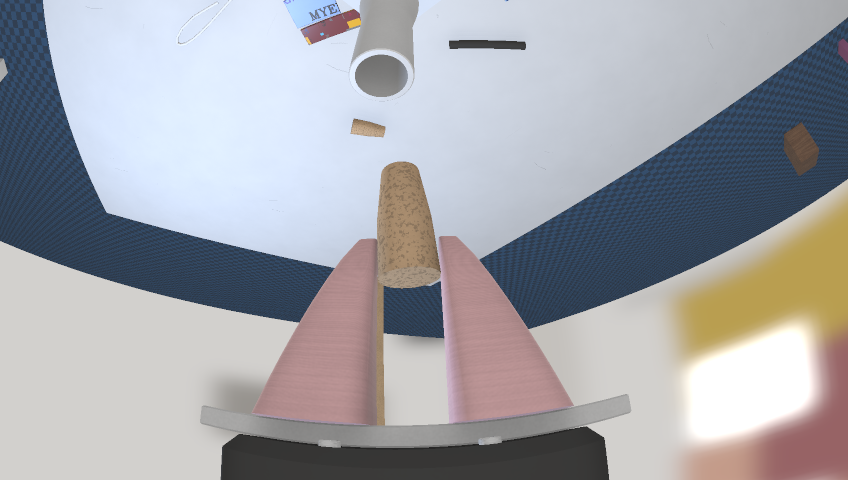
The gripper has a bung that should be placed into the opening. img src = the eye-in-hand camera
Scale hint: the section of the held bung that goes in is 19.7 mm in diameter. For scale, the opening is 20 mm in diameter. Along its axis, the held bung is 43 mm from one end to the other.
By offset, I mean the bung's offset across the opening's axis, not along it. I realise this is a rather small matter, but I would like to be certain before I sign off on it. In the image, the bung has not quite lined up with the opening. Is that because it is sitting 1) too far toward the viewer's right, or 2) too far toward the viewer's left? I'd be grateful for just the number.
1
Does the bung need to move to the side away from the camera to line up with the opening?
No
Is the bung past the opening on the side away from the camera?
Yes
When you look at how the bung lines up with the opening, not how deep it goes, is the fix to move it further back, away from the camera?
No
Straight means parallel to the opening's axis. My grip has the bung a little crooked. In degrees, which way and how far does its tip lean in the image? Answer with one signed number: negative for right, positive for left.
4.1°
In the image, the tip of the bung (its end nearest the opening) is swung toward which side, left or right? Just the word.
left
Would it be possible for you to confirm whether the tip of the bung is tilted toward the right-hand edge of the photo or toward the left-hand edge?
It is tilted toward the left-hand edge.
